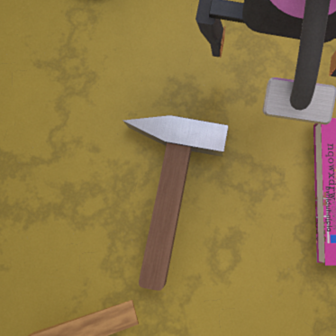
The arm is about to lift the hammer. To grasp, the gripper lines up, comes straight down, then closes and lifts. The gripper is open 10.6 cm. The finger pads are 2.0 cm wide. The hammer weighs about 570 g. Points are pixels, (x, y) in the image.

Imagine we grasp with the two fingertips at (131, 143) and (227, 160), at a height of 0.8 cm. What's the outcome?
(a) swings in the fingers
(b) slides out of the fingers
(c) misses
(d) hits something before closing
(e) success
e
